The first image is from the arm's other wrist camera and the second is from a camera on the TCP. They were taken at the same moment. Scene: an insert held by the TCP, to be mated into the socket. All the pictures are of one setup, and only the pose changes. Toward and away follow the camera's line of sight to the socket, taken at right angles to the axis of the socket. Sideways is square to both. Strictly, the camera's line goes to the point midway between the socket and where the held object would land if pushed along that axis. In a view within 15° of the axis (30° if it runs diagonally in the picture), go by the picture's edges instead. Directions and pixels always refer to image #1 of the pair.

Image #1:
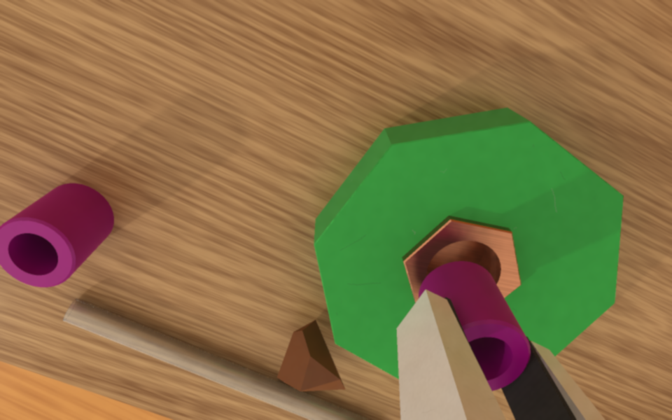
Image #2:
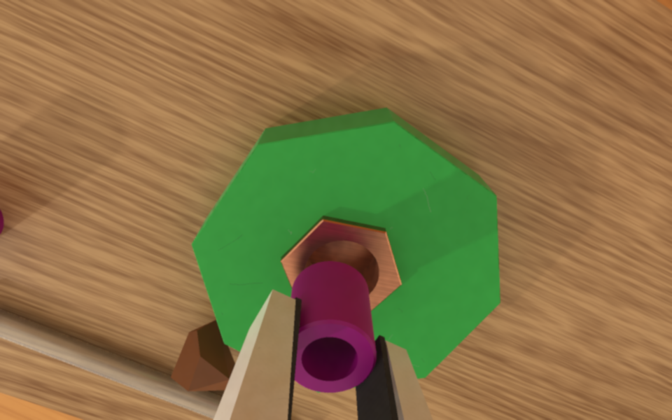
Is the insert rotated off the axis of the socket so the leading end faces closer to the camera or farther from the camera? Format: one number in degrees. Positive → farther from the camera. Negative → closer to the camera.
0
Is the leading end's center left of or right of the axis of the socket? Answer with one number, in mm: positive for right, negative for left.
-4
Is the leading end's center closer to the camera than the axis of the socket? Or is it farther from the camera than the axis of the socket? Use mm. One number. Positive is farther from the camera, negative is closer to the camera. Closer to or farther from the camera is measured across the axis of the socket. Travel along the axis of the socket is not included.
+1
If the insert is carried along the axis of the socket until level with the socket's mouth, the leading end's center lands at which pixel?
(450, 280)

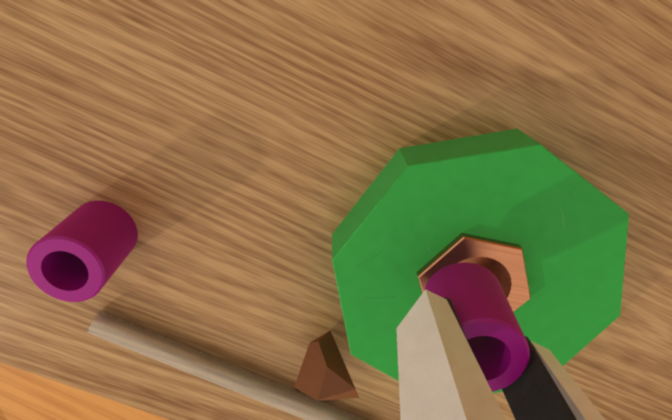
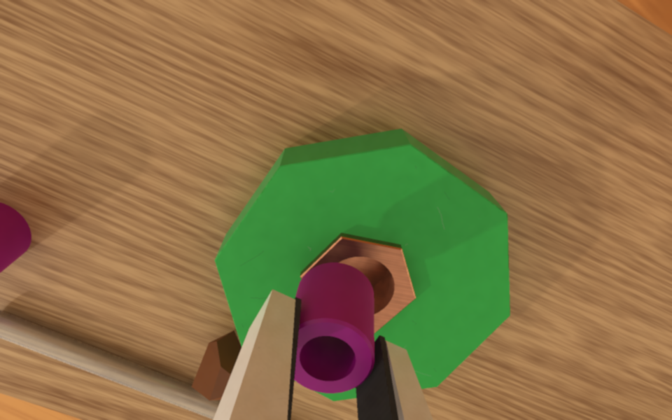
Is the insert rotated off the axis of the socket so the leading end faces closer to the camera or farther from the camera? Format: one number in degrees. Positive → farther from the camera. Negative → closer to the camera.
+3
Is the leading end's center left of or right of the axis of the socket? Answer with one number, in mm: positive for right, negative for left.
-5
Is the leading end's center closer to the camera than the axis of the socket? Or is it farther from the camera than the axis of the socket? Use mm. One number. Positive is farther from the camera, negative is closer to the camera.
-8
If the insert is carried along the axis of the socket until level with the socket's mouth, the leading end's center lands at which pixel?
(453, 276)

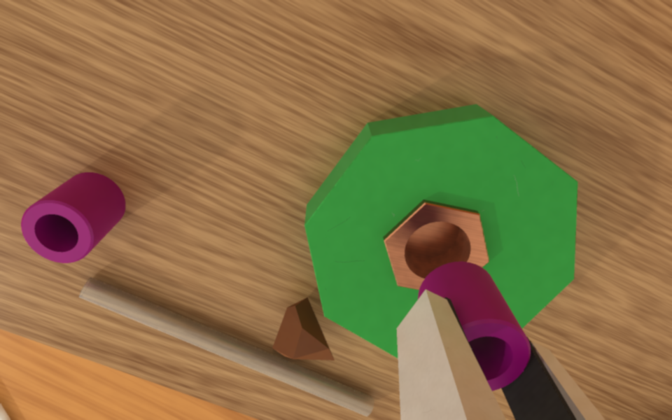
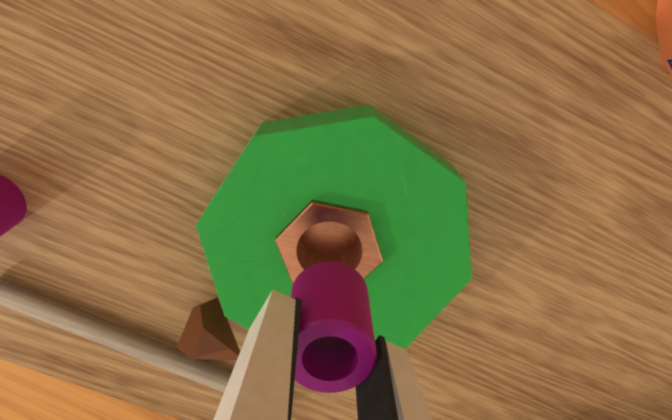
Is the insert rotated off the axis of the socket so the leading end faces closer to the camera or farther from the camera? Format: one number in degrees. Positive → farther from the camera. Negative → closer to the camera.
0
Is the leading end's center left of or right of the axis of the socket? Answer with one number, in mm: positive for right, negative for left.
0
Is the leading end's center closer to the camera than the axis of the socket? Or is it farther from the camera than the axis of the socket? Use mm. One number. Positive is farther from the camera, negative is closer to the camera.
0
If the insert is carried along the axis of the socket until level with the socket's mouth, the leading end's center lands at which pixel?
(437, 251)

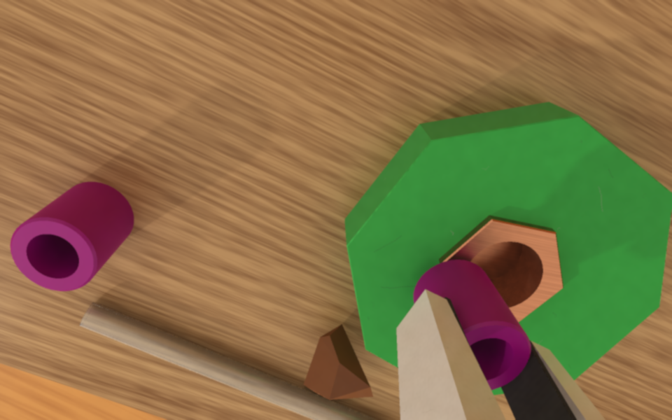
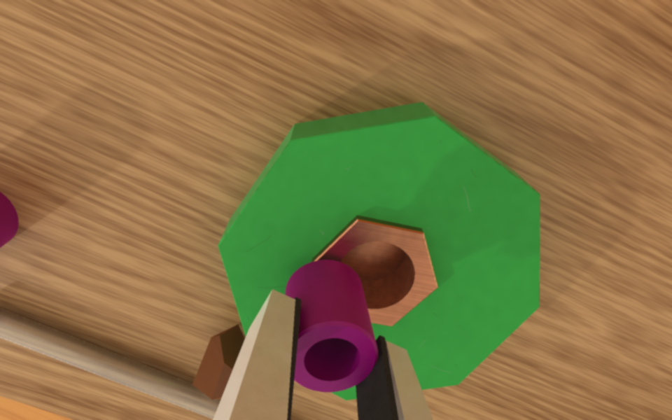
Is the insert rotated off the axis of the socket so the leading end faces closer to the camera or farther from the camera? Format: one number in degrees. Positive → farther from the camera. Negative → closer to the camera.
-4
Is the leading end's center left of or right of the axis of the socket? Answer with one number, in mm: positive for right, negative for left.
-16
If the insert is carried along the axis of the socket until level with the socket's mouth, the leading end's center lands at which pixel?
(450, 290)
